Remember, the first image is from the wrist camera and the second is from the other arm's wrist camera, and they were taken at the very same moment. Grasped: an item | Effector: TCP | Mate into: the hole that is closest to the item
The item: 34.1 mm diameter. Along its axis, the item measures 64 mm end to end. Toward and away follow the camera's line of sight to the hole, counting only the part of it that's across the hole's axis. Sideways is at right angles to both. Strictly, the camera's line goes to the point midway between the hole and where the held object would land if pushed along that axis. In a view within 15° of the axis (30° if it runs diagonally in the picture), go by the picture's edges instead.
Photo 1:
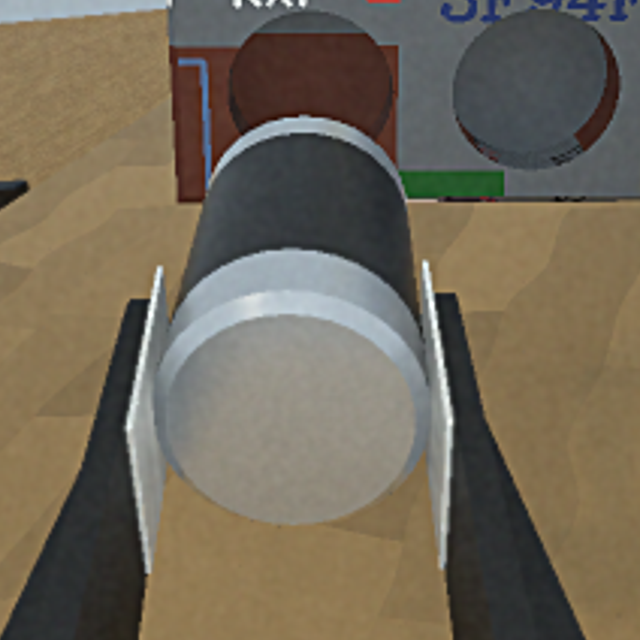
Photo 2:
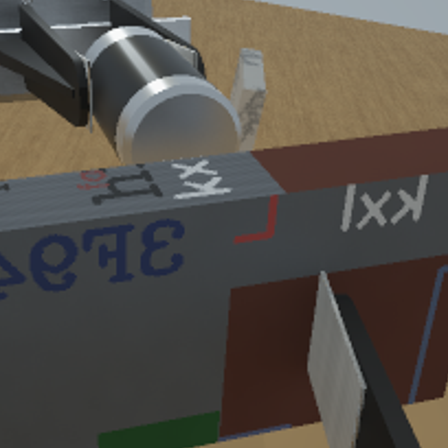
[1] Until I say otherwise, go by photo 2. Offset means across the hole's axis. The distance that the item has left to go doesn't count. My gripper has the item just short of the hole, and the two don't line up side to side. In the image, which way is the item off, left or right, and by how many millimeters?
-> Left, 1.3 mm

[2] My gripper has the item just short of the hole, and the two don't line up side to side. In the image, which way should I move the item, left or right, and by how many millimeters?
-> Right, 1.3 mm

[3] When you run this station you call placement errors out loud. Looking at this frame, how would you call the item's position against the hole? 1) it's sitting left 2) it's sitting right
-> 1

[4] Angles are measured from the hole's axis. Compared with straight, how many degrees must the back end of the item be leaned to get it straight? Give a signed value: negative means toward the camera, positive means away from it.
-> -3°

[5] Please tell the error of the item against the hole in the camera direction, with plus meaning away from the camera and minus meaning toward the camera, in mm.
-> +1.9 mm

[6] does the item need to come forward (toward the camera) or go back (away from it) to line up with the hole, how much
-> forward, 1.9 mm
